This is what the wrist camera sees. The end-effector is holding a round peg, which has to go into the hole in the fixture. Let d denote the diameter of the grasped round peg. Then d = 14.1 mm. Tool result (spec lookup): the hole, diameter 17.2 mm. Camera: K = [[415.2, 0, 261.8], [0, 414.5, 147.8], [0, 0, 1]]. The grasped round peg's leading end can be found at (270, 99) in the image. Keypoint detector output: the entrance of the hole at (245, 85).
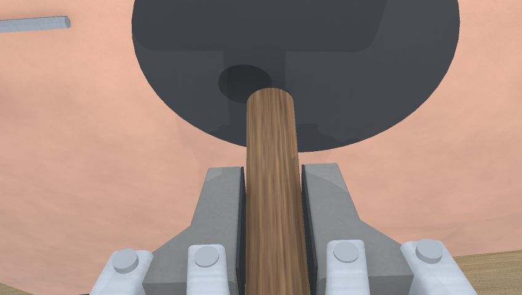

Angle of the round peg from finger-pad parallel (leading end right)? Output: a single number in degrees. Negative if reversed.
0
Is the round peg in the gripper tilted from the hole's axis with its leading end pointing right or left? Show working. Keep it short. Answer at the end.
Leading end at (270, 99)
50 mm back along its center line: (276, 257)
If it were straight, that would be at (261, 258)
The difference has a component of 14.6 px right
At about 4.29 px/mm, that's 14.6 / 4.29 = 3.4 mm
Its tail end leans asin(3.4 / 50) = 4° that way, so its leading end points left
Final answer: Left
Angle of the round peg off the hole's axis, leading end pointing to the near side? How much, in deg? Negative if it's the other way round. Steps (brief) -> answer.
If it were straight, the round peg would be seen about 48° from end-on
It's seen about 47° from end-on
Its tail end leans 48 - 47 = 1° to the near side, so its leading end points to the far side
Final answer: -1
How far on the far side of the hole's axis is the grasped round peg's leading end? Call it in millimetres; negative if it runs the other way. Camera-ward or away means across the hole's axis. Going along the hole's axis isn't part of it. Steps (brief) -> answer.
Leading end at (270, 99), hole at (245, 85)
Gap along the axis ≈ 4.7 mm
Pushed straight in, it lands at (270, 88)
Its miss has a component of 1.2 px to the far side
Scale that way ≈ 2.26 px/mm
Offset = 1.2 / 2.26 = 0.5 mm
Final answer: 0.5
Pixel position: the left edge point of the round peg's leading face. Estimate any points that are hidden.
(253, 99)
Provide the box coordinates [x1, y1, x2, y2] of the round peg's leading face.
[253, 87, 286, 111]
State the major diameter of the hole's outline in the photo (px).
56
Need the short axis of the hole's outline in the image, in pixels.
39
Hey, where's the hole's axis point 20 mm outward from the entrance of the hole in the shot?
(240, 136)
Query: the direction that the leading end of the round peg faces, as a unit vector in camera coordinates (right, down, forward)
[-0.02, -0.80, 0.59]
